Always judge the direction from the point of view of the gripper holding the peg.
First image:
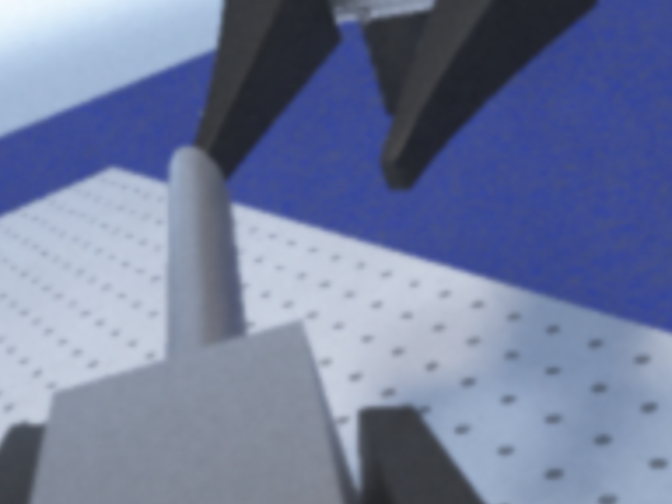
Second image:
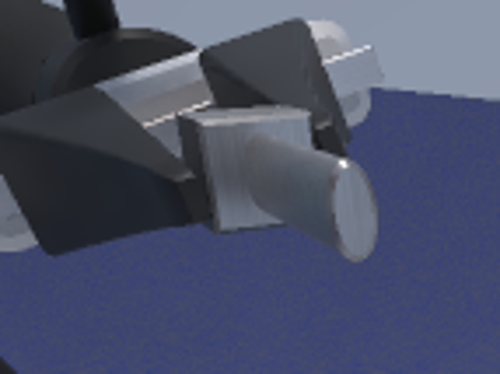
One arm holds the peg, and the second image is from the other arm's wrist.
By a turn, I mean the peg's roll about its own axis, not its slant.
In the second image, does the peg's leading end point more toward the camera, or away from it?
Toward
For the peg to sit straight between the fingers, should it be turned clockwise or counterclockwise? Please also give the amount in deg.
Clockwise, 15 deg
